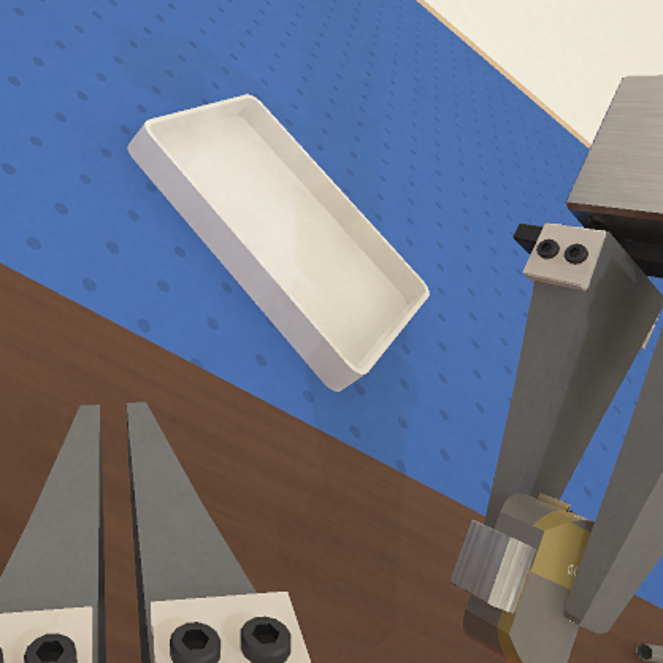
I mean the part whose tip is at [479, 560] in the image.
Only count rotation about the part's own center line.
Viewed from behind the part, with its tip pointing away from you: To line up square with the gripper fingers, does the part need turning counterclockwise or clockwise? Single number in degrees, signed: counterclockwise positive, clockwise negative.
4
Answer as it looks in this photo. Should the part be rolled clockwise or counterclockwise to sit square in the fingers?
Clockwise
